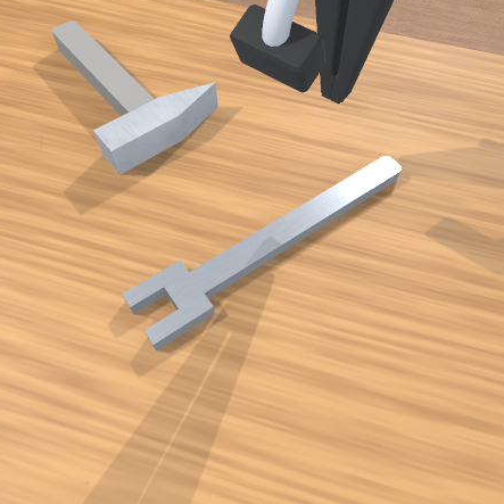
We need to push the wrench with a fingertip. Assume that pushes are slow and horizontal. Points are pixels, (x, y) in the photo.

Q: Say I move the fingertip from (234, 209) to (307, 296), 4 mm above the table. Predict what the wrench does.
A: It slides, and turns counterclockwise by about 20° (seen from above).
